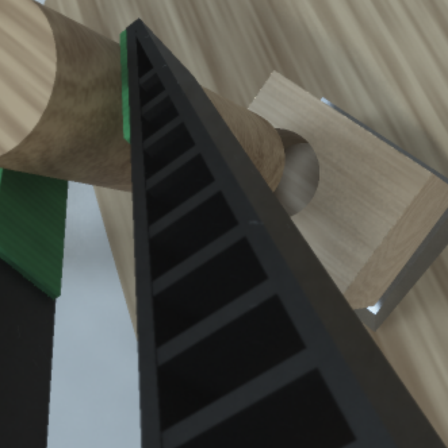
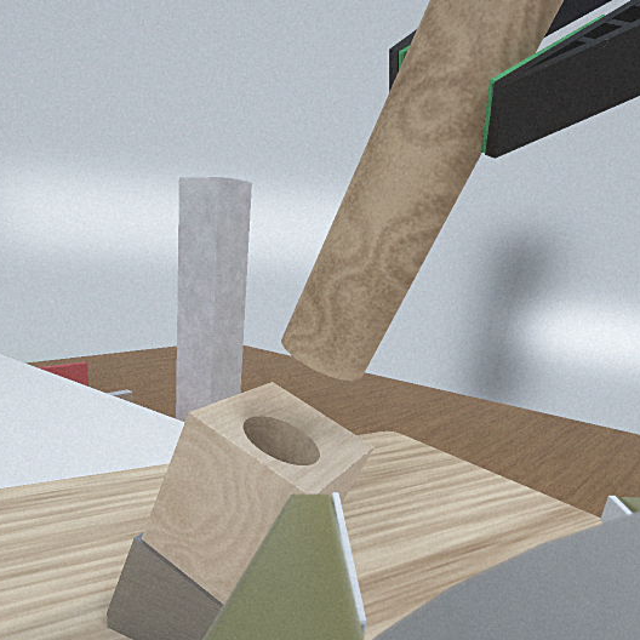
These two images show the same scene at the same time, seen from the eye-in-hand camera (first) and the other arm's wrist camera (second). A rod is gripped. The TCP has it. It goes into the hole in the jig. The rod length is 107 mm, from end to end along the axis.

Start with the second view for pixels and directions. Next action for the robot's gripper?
It's lined up and straight, so guide it straight in.
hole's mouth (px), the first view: [274, 173]
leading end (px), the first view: [235, 160]
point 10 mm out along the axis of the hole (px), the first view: [263, 169]
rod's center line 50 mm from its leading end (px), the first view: [151, 131]
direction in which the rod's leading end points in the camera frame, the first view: [0.48, 0.17, 0.86]
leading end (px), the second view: [322, 357]
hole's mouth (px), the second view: [281, 439]
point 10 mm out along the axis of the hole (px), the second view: [293, 415]
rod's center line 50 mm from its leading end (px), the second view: [400, 196]
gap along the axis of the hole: 32.3 mm
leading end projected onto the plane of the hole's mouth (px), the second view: [282, 439]
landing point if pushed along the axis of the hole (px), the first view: [274, 173]
